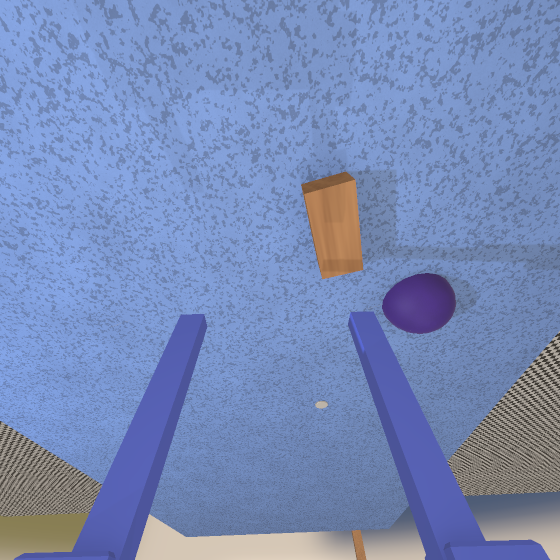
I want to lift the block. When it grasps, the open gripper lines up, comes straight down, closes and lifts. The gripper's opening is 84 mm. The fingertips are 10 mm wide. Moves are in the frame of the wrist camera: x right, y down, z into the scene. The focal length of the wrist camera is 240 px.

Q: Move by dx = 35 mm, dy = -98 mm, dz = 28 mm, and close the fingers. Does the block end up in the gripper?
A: No

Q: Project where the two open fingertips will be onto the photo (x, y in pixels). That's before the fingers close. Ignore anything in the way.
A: (268, 174) and (386, 173)

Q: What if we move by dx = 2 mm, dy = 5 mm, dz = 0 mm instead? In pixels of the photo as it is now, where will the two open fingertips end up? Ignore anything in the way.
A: (209, 328) and (352, 326)

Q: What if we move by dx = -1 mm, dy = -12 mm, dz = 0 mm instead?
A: (204, 299) and (347, 297)
